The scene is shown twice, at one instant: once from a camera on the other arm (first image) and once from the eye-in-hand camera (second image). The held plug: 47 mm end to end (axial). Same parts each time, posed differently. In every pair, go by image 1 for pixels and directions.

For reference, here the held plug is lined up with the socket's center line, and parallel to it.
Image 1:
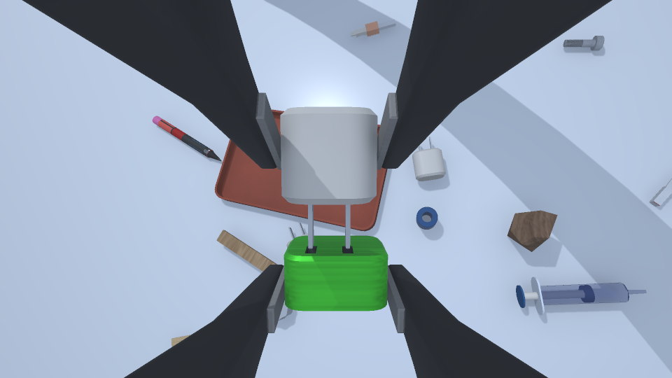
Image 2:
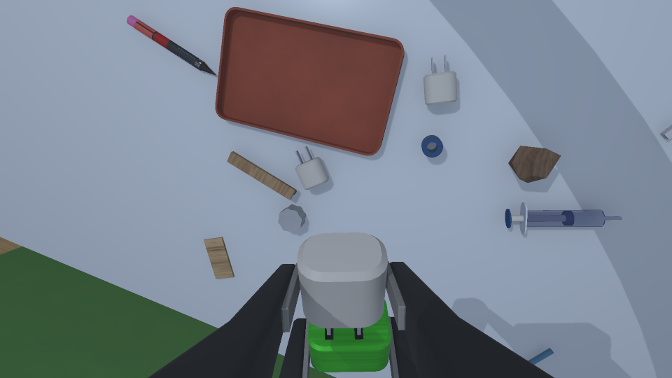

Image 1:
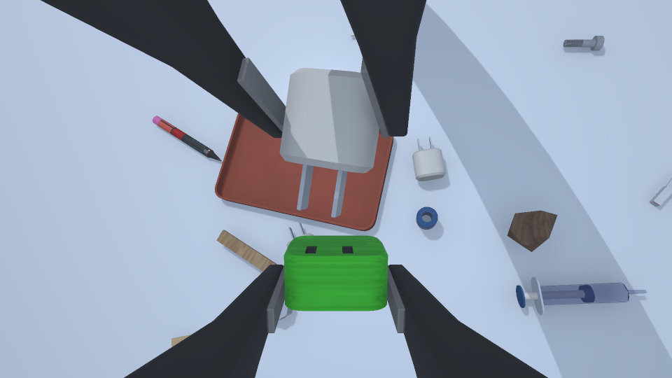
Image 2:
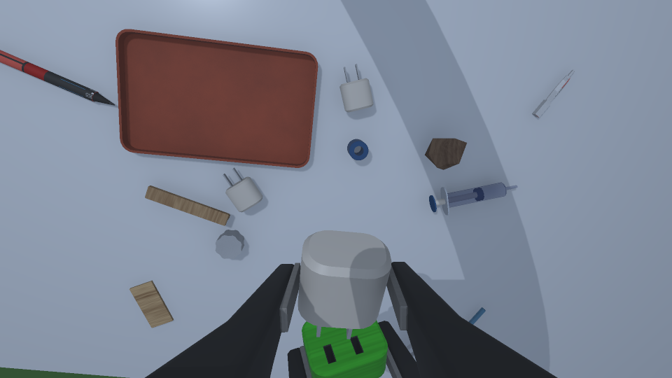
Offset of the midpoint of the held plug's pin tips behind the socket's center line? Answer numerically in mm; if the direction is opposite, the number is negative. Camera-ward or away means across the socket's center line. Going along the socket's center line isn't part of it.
1.8

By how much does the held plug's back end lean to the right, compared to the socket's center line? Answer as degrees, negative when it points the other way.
9

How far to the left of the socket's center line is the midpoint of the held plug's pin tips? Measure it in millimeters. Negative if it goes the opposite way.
3.7

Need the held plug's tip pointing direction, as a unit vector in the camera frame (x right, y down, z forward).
[-0.15, 0.98, 0.10]

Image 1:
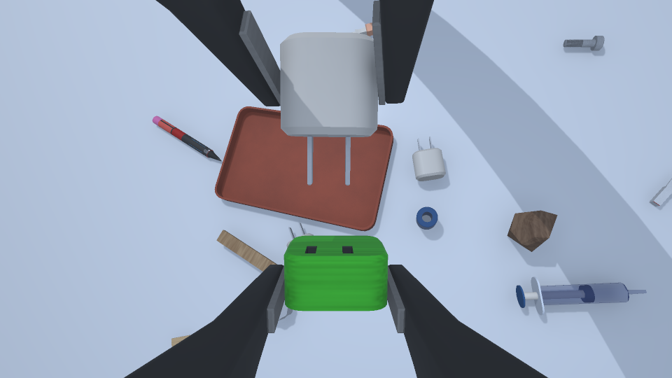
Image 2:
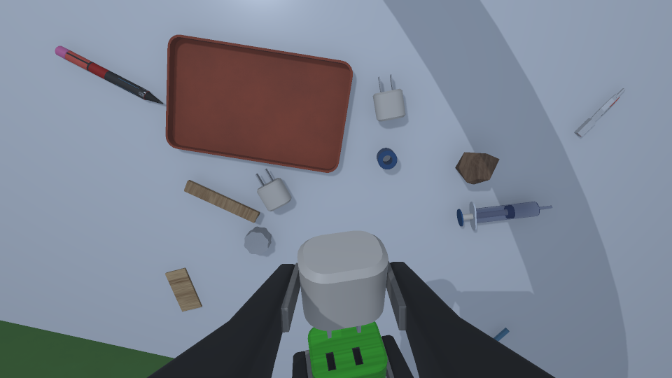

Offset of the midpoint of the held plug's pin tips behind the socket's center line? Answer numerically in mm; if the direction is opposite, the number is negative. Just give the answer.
0.2

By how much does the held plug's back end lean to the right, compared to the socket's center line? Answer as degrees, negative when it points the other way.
1

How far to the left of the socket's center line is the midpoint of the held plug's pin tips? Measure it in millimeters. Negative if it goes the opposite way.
0.2

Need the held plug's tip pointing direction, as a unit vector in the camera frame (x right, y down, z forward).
[-0.01, 0.99, 0.11]

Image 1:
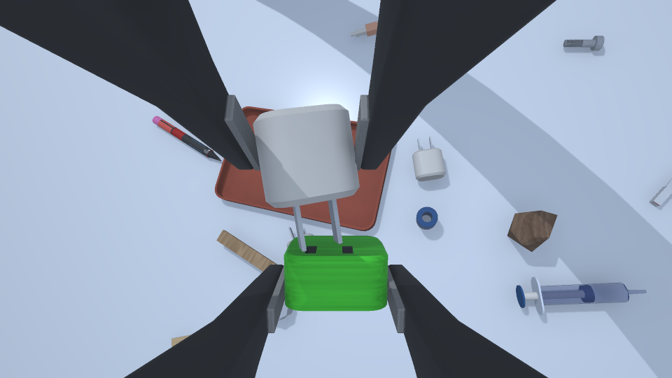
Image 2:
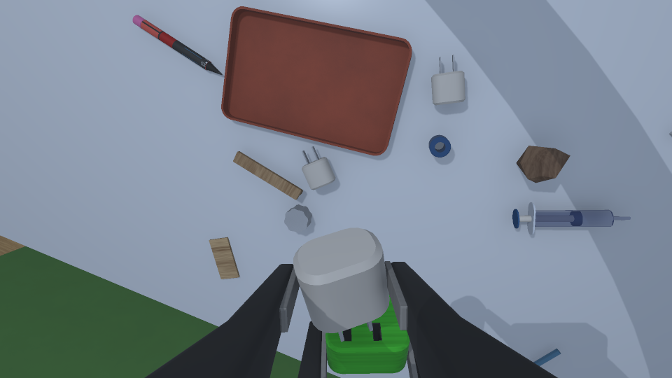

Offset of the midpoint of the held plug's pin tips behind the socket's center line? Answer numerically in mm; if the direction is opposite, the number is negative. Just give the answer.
0.0

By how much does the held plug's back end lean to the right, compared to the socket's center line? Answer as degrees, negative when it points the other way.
-8

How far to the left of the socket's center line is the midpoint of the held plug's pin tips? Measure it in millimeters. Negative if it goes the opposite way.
2.9

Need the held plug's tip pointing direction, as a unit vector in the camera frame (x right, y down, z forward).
[0.15, 0.99, 0.08]

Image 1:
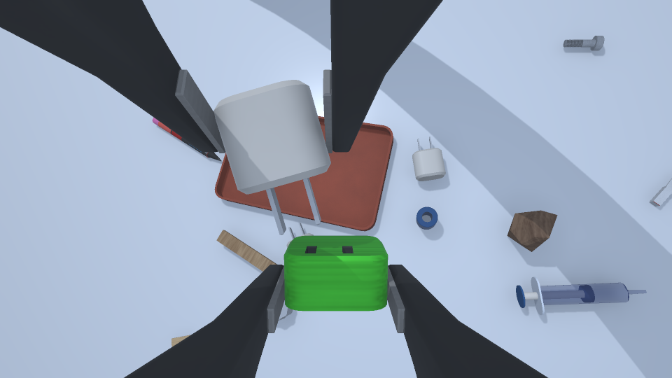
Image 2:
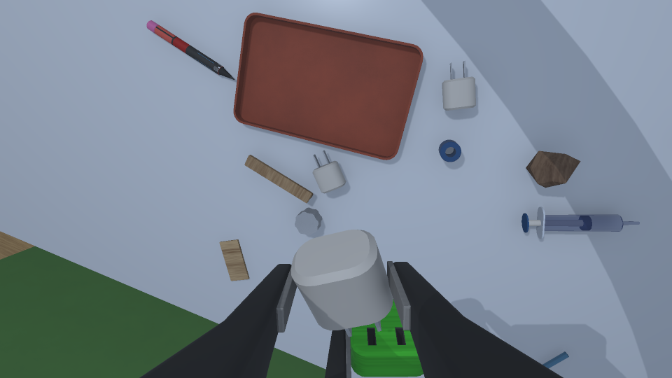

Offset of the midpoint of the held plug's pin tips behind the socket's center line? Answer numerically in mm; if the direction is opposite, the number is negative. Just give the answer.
-0.4

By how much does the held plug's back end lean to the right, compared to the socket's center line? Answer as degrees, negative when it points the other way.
-16

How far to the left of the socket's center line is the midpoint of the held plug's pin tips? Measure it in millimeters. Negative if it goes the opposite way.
9.7

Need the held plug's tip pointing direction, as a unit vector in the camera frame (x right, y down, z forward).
[0.27, 0.96, 0.10]

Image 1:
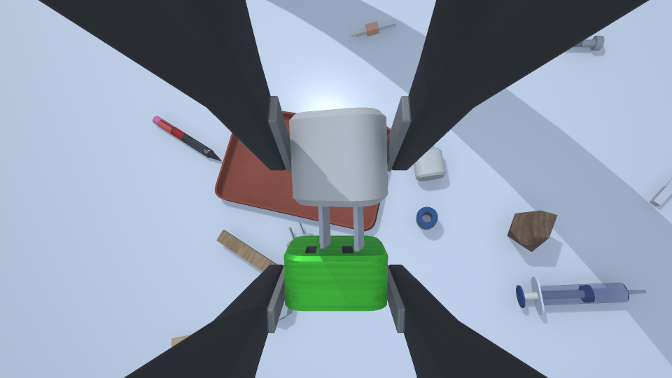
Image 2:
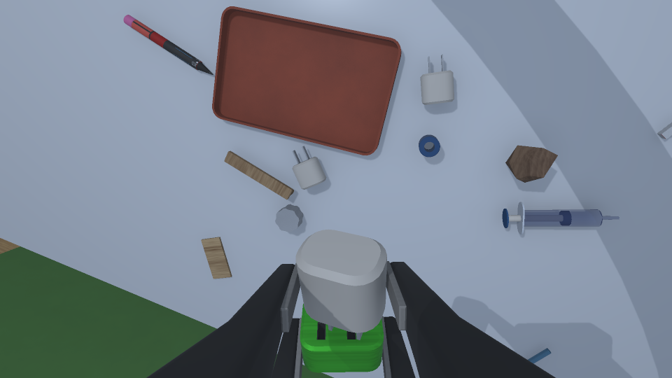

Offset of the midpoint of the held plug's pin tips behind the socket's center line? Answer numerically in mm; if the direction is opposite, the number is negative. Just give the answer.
0.2

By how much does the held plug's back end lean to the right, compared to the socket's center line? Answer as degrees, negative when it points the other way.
-2

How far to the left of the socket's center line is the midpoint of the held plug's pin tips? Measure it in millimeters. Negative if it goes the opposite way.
-4.5

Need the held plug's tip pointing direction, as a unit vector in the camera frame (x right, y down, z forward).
[0.04, 0.99, 0.11]
